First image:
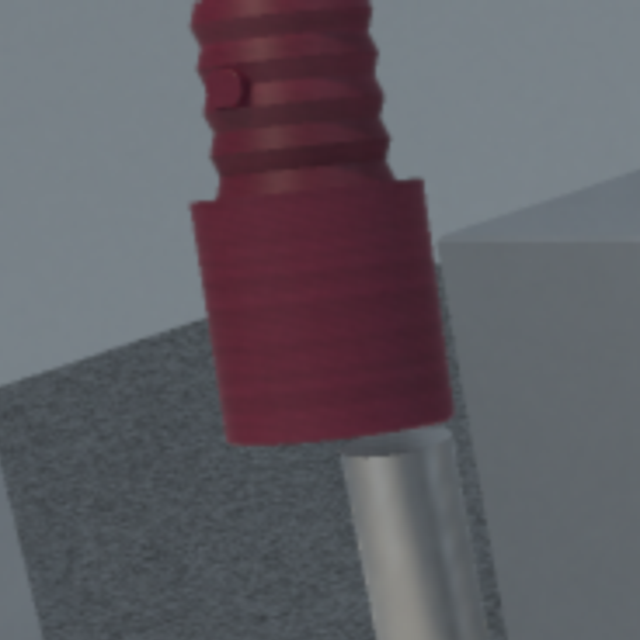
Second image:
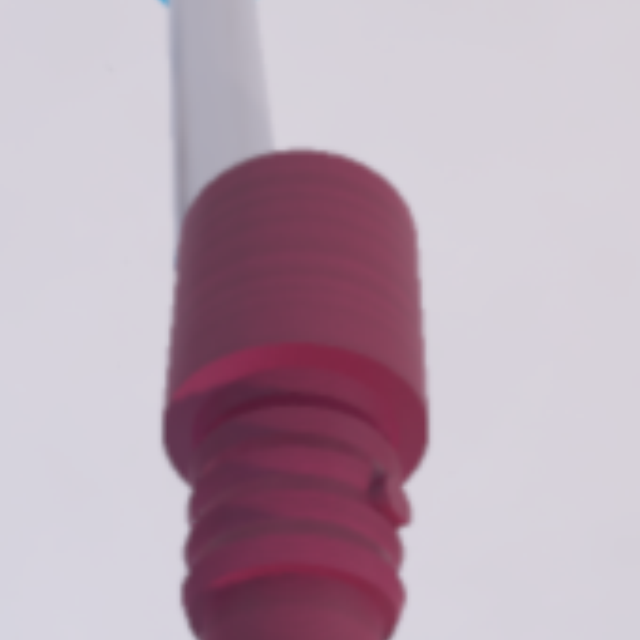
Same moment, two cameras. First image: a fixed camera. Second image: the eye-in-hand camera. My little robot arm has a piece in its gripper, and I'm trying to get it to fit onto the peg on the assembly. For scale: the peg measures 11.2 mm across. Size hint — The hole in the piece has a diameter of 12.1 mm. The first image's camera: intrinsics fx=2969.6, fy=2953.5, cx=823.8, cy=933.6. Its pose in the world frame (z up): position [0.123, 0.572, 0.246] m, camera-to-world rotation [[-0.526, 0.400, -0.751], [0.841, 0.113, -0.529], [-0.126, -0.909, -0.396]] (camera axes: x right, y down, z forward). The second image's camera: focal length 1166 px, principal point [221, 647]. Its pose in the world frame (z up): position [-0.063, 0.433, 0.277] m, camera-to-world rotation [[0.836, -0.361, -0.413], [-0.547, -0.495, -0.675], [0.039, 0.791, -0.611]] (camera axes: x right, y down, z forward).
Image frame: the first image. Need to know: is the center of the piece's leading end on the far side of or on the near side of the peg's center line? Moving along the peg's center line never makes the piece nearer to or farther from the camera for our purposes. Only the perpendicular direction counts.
Near side

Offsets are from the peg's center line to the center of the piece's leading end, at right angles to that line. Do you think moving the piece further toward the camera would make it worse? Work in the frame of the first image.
Yes

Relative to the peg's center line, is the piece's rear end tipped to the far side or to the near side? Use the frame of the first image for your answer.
Far side

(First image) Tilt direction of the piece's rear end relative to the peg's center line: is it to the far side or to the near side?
Far side

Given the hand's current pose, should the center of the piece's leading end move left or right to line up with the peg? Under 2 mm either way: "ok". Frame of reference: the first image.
Right

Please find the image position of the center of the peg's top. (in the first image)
[395, 441]

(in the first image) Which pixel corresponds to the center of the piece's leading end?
[341, 430]

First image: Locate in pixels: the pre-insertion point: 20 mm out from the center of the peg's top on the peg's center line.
[357, 240]

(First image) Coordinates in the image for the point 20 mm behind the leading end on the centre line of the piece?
[311, 220]

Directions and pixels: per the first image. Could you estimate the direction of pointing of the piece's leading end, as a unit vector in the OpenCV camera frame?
[0.10, 0.96, 0.26]

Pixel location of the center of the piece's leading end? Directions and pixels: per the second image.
[297, 251]

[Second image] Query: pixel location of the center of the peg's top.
[231, 263]

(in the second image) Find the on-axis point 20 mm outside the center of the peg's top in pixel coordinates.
[241, 401]

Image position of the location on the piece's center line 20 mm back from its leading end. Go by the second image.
[294, 414]

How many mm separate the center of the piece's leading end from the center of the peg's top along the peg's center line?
3.0 mm

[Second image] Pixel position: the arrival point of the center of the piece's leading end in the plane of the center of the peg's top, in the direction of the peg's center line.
[294, 232]

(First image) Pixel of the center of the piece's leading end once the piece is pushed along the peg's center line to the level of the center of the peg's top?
[347, 460]
